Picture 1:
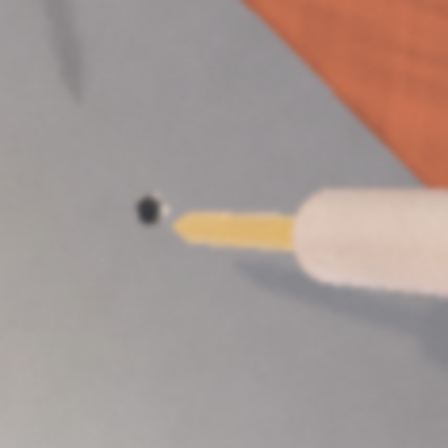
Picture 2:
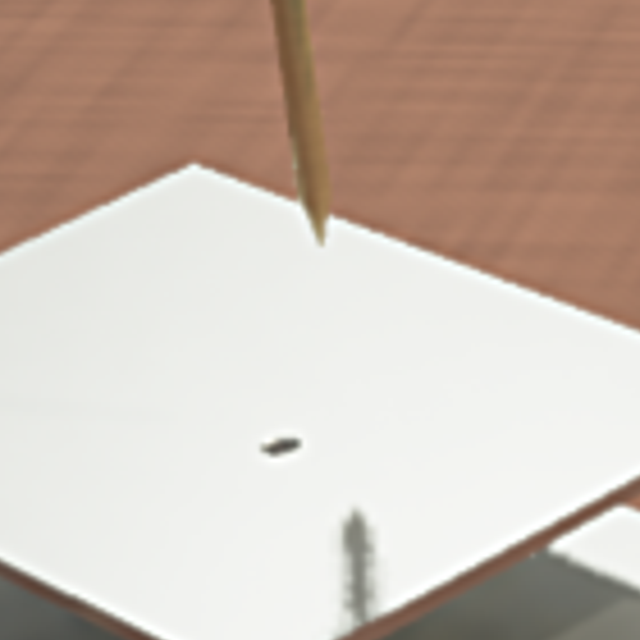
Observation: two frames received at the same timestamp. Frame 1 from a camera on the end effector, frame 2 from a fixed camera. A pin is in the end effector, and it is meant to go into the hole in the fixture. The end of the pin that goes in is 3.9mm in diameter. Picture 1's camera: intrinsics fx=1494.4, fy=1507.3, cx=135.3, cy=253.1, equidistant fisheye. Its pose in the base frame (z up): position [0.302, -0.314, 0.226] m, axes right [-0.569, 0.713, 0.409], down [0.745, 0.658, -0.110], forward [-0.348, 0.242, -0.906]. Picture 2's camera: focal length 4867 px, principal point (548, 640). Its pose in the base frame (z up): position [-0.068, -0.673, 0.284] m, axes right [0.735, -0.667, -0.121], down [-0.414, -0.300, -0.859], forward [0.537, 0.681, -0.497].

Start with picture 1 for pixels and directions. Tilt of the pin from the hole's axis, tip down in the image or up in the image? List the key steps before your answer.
Tip at (173, 226)
50 mm back along its center line: (392, 239)
If it were straight, that would be at (385, 163)
The difference has a component of 74.1 px down in the image
At about 9.91 px/mm, that's 74.1 / 9.91 = 7.5 mm
Its rear end leans asin(7.5 / 50) = 9° that way, so its tip points up in the image
Answer: Up

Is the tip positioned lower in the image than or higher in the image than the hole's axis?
Lower

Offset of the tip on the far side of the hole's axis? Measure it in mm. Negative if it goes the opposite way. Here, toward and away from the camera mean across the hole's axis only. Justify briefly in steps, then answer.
Picture 1: tip at (173, 226), hole at (151, 210)
Picture 2: tip at (321, 246), hole at (280, 445)
Let g be the gap along the axis, d the offset away from picture 1's camera, and s the offset downward in picture 1
s ≈ 3.0 mm
In picture 1 it looks 2.2 mm out along the axis: 0.44 g + 0.9 d - 0.01 s = 2.2
In picture 2 it looks 21.6 mm out along the axis: 0.89 g - 0.02 d + 0.45 s = 21.6
Solving: g = 22.6 mm, d = -8.6 mm
Answer: -8.6
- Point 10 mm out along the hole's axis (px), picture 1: (180, 200)
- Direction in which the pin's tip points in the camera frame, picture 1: [-0.42, -0.04, 0.91]
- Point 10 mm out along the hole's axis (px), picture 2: (267, 368)
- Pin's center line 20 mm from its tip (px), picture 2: (298, 75)
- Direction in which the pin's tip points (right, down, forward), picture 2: [0.11, 0.93, 0.36]
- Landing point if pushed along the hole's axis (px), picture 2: (349, 420)
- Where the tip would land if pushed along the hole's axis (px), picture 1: (106, 246)
